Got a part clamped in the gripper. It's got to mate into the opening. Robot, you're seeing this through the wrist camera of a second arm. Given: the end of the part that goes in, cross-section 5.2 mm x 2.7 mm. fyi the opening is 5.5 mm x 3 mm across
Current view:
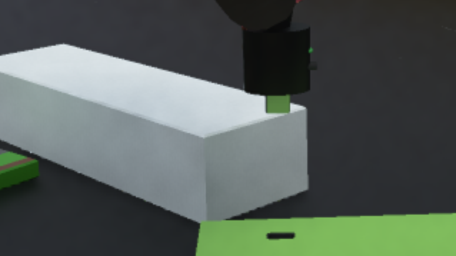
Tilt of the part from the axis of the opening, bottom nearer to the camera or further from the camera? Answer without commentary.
further
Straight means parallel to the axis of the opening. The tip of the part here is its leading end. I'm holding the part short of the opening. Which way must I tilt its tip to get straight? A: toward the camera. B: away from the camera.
A
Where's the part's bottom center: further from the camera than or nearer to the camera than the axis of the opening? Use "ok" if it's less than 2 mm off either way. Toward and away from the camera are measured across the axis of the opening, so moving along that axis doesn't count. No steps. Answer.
ok
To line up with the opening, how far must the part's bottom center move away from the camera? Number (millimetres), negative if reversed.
0.0
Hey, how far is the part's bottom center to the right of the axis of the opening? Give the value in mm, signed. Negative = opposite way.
0.0
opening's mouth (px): (280, 235)
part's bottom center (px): (277, 110)
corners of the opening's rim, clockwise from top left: (267, 233), (293, 232), (294, 238), (267, 238)
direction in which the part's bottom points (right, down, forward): [0.01, 0.92, 0.40]
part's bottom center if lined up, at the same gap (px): (277, 110)
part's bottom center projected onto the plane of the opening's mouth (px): (280, 235)
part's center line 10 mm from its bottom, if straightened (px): (276, 63)
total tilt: 16°
